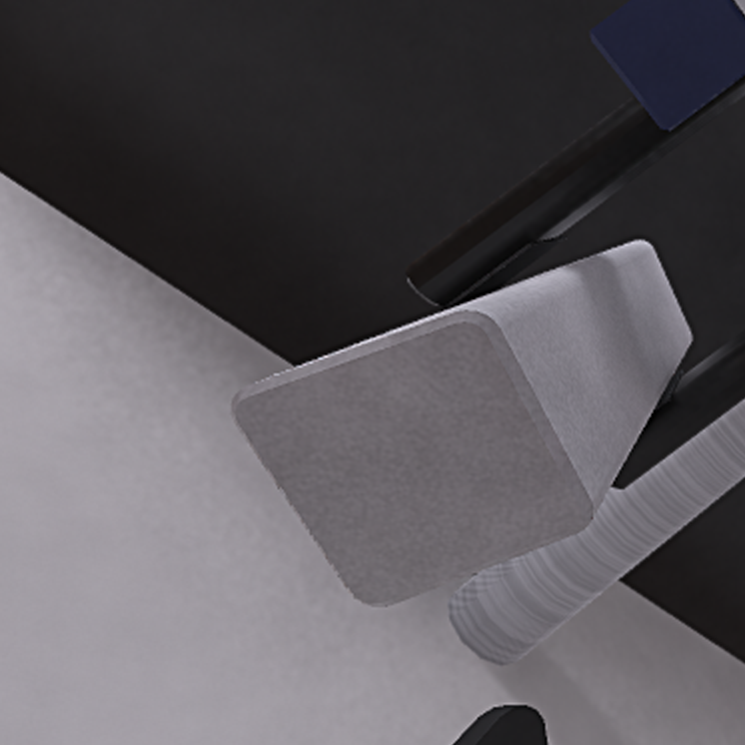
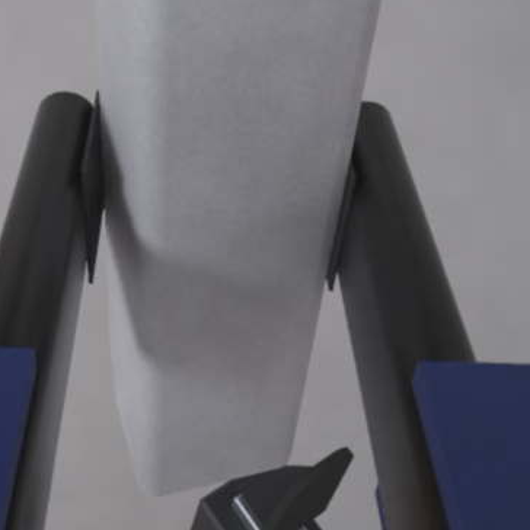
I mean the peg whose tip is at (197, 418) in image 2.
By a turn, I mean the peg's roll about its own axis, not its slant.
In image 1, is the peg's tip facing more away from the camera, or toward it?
Toward
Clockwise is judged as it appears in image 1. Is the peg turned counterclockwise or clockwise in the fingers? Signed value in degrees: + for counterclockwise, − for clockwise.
-16.8
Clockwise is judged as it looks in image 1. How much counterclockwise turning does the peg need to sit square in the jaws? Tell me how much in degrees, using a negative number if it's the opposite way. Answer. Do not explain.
+16.8
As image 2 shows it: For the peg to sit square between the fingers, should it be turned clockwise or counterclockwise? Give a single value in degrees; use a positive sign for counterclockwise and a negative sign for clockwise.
-16.8
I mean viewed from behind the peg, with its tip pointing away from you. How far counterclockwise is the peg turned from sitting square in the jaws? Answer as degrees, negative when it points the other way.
+16.8
